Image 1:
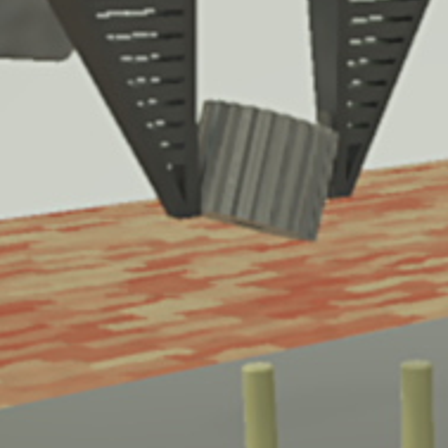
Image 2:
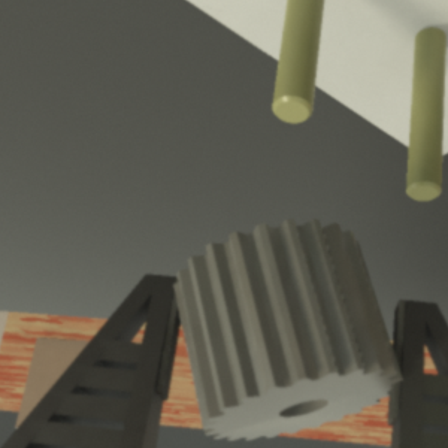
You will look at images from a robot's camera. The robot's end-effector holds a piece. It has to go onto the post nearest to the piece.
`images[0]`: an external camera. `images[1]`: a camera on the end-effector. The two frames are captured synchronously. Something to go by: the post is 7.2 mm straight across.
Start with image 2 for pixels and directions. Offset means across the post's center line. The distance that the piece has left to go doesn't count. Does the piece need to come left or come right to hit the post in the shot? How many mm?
Right, 0.7 mm
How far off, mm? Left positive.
0.7 mm
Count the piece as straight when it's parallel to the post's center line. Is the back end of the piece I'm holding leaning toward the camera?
Yes.
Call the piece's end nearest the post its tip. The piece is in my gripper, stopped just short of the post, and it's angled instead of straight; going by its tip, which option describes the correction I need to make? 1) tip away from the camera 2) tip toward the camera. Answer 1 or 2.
2
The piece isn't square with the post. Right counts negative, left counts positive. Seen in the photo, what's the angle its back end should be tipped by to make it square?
20°
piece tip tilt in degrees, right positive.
-20
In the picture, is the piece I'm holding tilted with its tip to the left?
Yes
